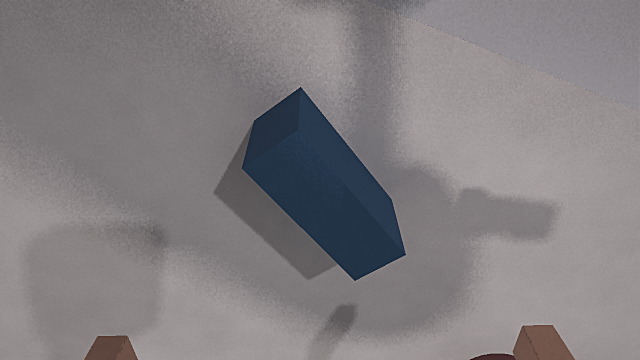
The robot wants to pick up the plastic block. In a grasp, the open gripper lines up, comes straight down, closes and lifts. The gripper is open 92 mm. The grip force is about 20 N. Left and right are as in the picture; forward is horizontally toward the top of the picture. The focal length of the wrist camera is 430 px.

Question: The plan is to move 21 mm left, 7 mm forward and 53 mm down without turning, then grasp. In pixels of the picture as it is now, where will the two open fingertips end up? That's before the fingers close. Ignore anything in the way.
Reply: [120, 196] and [395, 189]

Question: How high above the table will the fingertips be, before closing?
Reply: 17 mm

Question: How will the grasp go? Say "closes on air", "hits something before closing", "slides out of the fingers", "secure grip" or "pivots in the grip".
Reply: secure grip
